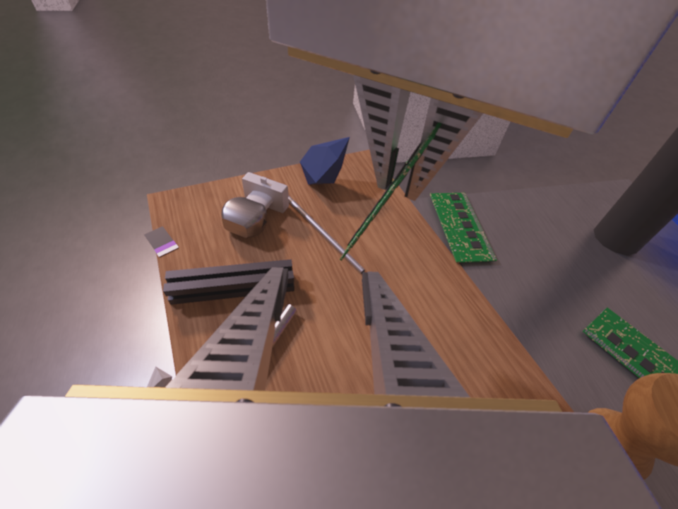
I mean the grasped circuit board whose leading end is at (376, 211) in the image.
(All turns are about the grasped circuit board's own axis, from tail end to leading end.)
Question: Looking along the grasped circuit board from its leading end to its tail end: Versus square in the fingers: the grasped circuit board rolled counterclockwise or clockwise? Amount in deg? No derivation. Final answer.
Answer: clockwise, 19 degrees
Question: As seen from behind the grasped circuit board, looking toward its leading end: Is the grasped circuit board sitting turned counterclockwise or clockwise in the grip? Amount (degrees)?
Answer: counterclockwise, 19 degrees
